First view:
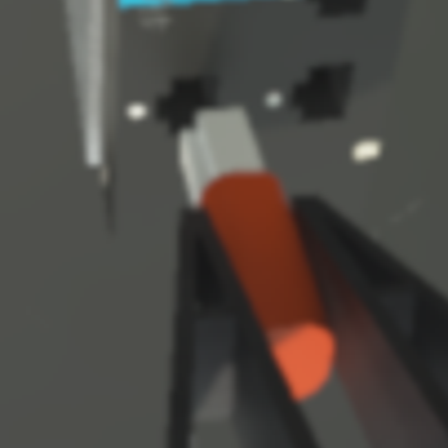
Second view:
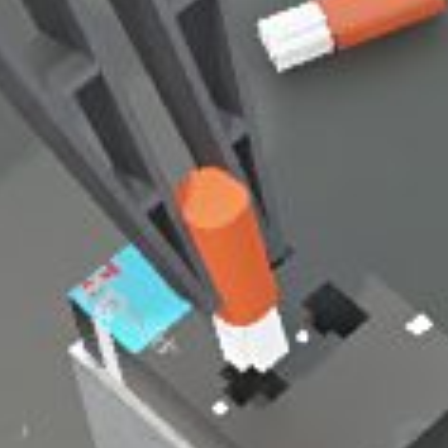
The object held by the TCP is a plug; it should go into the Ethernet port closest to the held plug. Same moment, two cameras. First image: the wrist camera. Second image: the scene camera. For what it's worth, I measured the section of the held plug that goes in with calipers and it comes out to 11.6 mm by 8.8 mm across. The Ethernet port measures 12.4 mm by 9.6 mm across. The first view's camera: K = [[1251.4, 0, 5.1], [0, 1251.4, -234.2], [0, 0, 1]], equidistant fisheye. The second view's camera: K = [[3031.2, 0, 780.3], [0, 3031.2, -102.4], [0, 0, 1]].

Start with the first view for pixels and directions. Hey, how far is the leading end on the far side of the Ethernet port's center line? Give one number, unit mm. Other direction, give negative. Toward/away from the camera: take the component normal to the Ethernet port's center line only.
-0.3
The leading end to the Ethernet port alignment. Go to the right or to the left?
Left
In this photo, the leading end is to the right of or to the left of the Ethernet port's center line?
Right
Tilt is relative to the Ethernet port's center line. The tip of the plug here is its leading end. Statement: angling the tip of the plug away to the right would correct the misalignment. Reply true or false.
true
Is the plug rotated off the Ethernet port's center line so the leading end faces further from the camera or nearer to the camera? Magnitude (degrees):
7.1° further
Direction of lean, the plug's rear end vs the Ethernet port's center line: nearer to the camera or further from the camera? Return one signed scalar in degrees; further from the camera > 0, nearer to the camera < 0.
-7.1
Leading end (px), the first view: [218, 140]
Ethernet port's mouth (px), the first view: [193, 105]
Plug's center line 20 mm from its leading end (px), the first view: [245, 230]
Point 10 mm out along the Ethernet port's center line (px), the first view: [204, 152]
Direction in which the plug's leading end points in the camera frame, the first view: [-0.04, -0.37, 0.93]
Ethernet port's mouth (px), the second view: [254, 379]
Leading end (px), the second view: [255, 346]
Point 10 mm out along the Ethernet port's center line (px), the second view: [248, 352]
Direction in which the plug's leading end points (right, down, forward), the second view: [0.06, 0.70, 0.71]
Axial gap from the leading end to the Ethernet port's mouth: 8.5 mm
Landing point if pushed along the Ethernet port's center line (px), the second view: [260, 369]
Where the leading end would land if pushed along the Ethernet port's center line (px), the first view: [208, 100]
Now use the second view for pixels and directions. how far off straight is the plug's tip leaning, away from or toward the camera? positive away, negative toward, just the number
-6.2°
